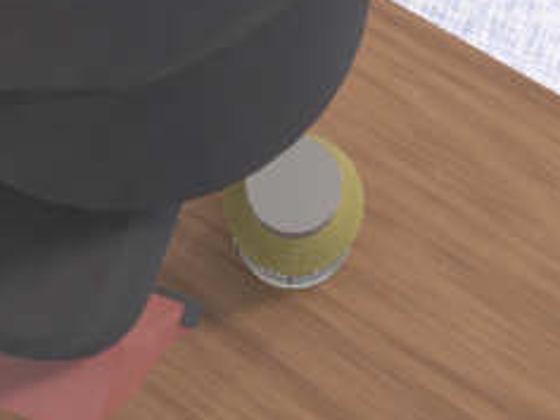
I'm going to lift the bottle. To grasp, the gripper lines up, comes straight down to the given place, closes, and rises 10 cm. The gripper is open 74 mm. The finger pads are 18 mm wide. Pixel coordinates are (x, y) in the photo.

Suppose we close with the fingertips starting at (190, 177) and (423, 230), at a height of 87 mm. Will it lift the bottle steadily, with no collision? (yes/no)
yes
